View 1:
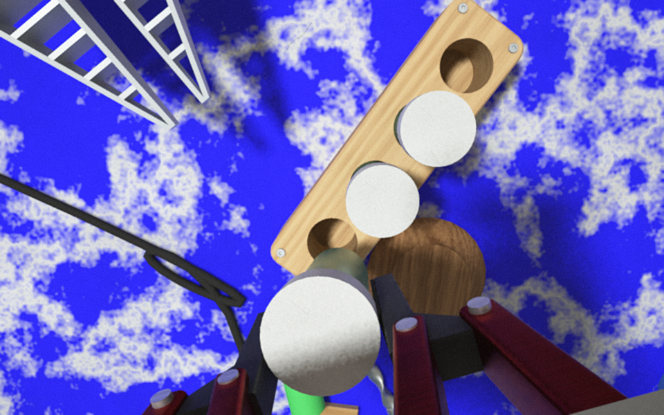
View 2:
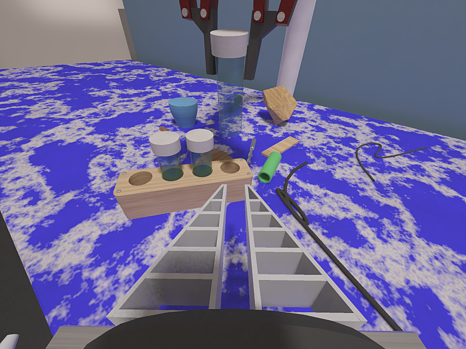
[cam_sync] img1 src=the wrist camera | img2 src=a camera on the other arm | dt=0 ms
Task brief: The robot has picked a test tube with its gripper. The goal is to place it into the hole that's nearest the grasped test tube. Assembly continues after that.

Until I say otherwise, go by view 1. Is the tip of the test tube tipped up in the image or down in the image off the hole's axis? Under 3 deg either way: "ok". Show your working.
Tip at [338, 276]
50 mm back along its center line: [329, 305]
If it were straight, that would be at [336, 329]
The difference has a component of 22.8 px up in the image
At about 3.36 px/mm, that's 22.8 / 3.36 = 6.8 mm
Its back end leans asin(6.8 / 50) = 8° that way, so its tip points down in the image
=> down

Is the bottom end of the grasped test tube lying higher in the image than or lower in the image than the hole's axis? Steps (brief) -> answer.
Tip at [338, 276], hole at [332, 242]
Gap along the axis ≈ 44.3 mm
Pushed straight in, it lands at [339, 248]
Its miss has a component of 5.4 px down in the image
Scale that way ≈ 2.11 px/mm
Offset = 5.4 / 2.11 = 2.6 mm
=> lower

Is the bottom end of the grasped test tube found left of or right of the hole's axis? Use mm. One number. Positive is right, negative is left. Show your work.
Tip at [338, 276], hole at [332, 242]
Gap along the axis ≈ 44.3 mm
Pushed straight in, it lands at [339, 248]
Its miss has a component of 7.2 px right
Scale that way ≈ 2.17 px/mm
Offset = 7.2 / 2.17 = 3.3 mm
=> 3.3

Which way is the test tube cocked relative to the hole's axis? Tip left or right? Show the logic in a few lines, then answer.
Tip at [338, 276]
50 mm back along its center line: [329, 305]
If it were straight, that would be at [336, 329]
The difference has a component of 7.3 px left
At about 3.54 px/mm, that's 7.3 / 3.54 = 2.1 mm
Its back end leans asin(2.1 / 50) = 2° that way, so its tip points right
=> right

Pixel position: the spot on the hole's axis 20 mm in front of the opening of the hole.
[331, 253]

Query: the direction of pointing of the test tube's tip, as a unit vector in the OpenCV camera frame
[0.06, -0.03, 1.00]

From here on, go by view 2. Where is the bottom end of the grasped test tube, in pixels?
[230, 131]

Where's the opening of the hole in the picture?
[230, 167]

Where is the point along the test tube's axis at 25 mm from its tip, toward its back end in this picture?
[230, 108]

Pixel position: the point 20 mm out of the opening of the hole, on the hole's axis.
[230, 153]

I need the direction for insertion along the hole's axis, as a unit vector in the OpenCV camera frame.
[-0.05, 0.76, 0.64]

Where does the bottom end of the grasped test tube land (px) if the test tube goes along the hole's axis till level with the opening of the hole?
[229, 165]

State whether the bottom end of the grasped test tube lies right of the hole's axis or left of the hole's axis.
left

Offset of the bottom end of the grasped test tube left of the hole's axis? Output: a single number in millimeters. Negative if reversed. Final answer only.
1.0
